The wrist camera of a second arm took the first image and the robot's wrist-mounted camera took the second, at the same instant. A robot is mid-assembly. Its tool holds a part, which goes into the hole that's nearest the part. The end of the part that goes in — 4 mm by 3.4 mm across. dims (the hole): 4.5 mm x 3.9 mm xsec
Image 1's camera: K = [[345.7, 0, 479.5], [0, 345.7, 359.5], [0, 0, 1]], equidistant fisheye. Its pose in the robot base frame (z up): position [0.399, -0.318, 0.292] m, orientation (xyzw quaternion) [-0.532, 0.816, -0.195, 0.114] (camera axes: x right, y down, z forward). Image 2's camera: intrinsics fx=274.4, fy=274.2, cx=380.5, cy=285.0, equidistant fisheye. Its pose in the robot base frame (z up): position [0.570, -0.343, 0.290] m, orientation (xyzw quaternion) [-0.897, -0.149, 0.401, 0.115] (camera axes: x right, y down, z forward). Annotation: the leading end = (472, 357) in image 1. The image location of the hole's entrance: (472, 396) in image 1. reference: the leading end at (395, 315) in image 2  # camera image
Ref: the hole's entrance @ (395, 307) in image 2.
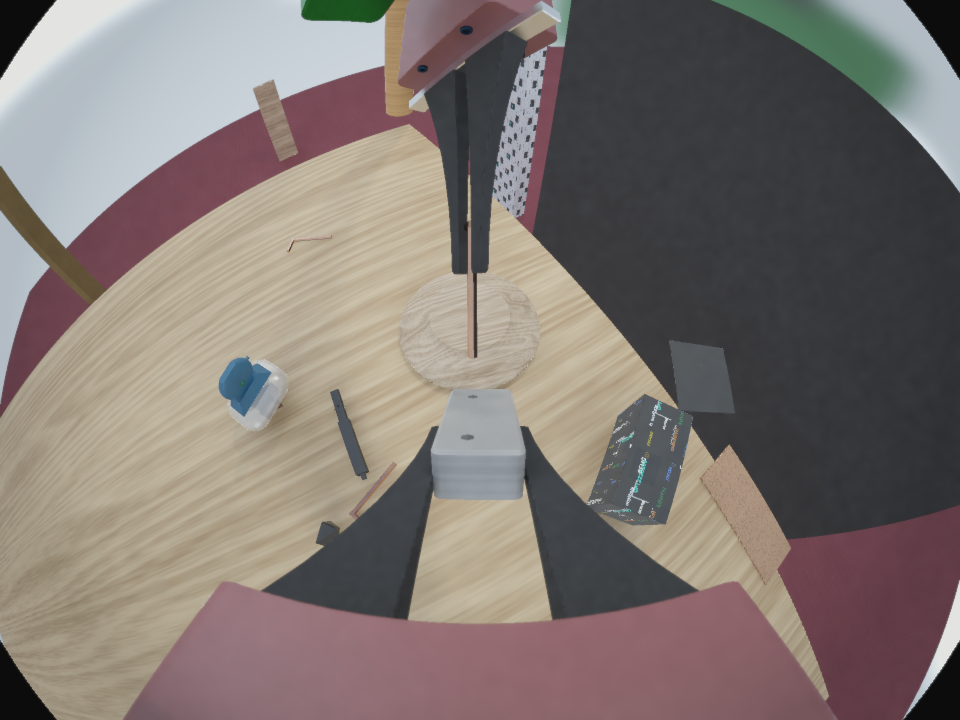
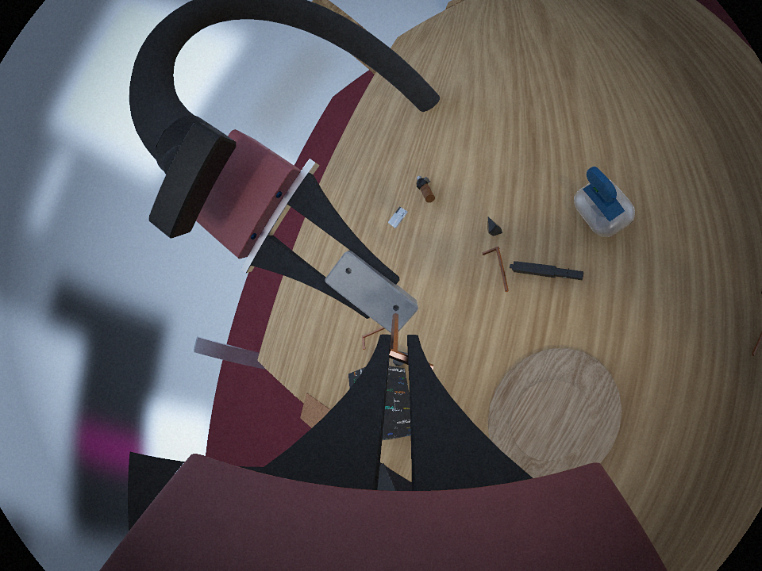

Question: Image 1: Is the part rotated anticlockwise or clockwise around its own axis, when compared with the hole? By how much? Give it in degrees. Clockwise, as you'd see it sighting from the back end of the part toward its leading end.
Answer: Unclear from this view: probably between 7° clockwise and 33° anticlockwise. A closer look or another angle would help.

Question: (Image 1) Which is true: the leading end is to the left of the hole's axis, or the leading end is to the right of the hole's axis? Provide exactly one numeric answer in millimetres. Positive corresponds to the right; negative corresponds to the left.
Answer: 0.0
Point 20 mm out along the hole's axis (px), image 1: (472, 347)
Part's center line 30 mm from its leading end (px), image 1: (472, 280)
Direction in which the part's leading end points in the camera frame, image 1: [0.01, 0.98, 0.20]
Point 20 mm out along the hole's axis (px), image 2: (395, 318)
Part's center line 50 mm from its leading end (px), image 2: (393, 352)
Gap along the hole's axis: 16.0 mm
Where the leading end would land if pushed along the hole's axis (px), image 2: (396, 308)
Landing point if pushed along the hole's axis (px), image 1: (472, 396)

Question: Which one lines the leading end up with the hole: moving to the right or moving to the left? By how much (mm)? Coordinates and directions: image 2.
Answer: Left, 0.1 mm
